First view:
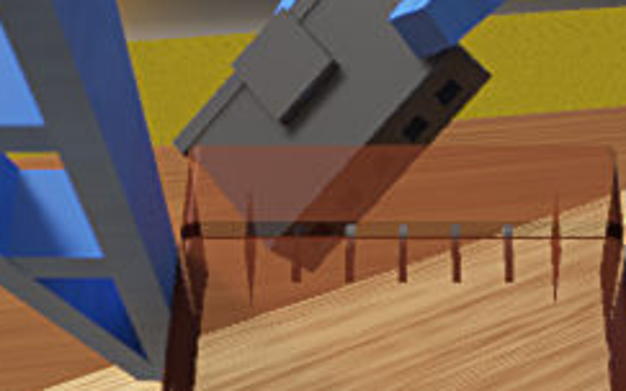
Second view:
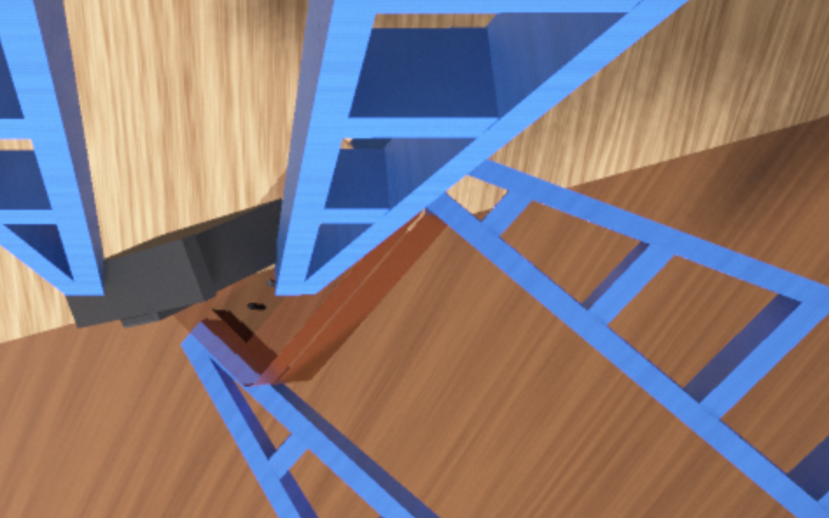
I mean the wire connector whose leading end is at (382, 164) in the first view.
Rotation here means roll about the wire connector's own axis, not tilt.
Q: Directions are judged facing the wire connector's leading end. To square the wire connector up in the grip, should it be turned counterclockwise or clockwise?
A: counterclockwise
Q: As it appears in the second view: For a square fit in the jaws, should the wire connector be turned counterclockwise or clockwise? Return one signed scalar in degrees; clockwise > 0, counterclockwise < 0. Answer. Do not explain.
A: 29
